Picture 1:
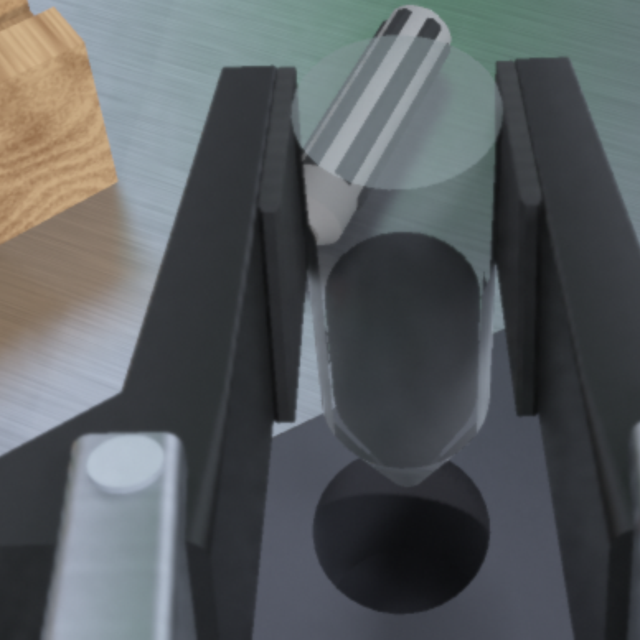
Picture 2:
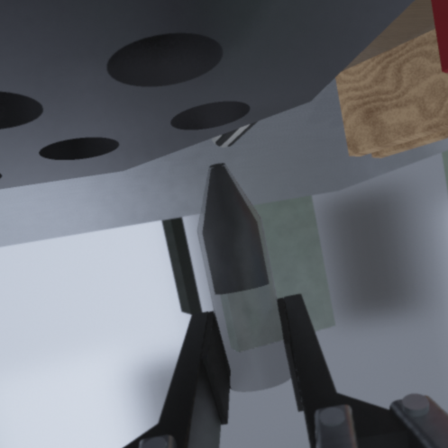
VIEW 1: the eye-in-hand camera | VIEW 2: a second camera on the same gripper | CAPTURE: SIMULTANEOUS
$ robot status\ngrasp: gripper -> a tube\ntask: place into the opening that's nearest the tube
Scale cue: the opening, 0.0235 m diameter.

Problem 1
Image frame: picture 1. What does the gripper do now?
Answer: It's lined up and straight, so push it straight in.
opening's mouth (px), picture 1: (401, 527)
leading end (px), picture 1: (407, 468)
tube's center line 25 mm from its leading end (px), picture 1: (404, 357)
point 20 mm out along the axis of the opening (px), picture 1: (398, 448)
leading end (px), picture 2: (217, 165)
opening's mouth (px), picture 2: (210, 116)
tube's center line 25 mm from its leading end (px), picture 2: (234, 248)
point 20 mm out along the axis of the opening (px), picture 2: (224, 185)
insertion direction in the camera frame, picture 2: [-0.20, -0.98, -0.10]
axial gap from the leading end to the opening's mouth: 13.7 mm
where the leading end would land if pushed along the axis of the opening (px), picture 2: (207, 118)
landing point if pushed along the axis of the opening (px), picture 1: (408, 521)
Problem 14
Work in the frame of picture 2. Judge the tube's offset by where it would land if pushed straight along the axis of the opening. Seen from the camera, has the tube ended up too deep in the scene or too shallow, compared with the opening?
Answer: Too deep
